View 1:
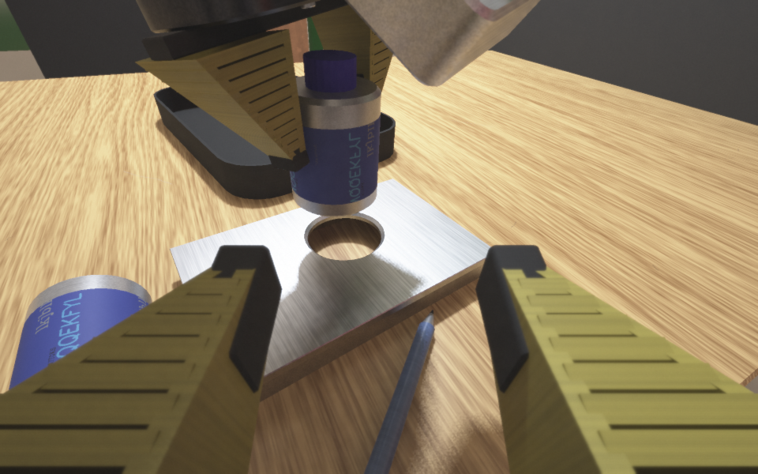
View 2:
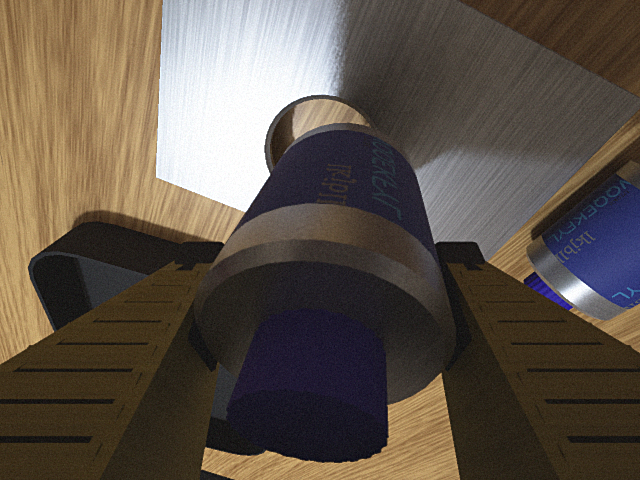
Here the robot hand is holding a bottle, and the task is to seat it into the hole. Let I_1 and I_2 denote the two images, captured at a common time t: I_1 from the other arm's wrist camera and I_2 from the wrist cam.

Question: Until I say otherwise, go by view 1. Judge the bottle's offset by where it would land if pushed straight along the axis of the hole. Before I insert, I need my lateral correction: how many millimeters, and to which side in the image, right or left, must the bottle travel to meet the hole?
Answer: 4.6 mm, right
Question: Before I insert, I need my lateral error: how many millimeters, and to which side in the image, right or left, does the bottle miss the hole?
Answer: 4.6 mm, left
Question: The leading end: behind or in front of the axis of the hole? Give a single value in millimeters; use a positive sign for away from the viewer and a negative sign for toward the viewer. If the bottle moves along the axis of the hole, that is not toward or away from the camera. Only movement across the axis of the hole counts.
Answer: -11.3
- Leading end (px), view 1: (335, 195)
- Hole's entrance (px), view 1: (344, 233)
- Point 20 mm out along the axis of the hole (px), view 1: (344, 206)
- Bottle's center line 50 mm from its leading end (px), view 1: (331, 99)
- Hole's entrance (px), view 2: (323, 159)
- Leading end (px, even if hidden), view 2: (344, 192)
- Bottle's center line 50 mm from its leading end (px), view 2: (323, 322)
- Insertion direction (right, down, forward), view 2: [0.12, -0.59, 0.80]
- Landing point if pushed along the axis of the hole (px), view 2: (351, 152)
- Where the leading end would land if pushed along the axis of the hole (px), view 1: (337, 245)
